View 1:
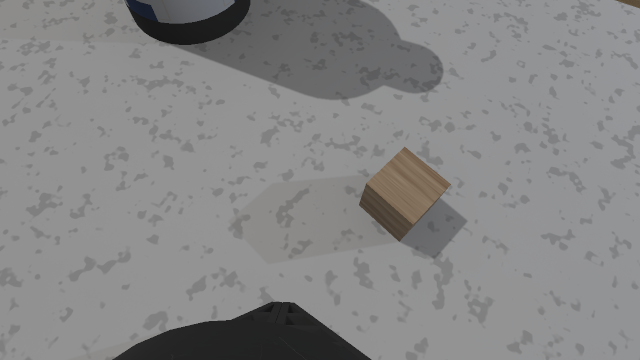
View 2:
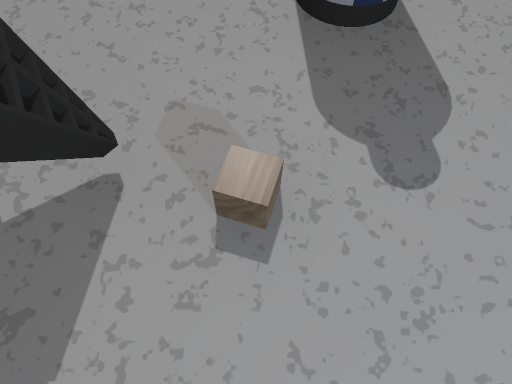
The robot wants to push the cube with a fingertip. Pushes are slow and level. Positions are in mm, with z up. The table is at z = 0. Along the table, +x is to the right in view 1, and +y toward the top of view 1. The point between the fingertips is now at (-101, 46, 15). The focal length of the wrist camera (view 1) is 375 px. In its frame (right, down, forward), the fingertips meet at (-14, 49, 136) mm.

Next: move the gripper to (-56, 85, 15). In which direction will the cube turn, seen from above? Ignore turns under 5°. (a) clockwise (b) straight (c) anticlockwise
c
